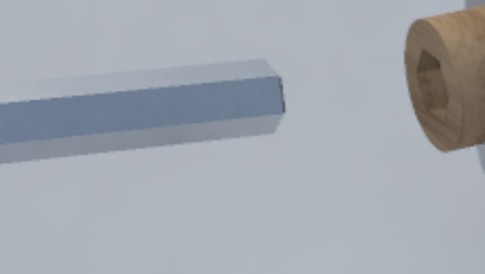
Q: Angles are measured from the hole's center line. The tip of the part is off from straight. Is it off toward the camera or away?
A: away
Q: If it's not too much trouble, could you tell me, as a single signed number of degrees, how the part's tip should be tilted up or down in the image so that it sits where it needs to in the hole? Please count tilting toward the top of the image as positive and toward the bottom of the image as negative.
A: +6°
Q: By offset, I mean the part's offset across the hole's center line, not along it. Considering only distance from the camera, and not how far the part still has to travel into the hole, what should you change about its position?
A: Move it farther from the camera
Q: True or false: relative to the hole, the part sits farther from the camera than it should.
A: False
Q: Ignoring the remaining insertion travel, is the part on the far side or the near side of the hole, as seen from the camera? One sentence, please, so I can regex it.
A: It is on the near side.
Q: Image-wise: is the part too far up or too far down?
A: Too far up
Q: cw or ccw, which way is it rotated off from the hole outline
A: cw
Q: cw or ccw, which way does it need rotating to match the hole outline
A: ccw
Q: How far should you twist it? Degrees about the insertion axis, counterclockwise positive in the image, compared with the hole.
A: +9
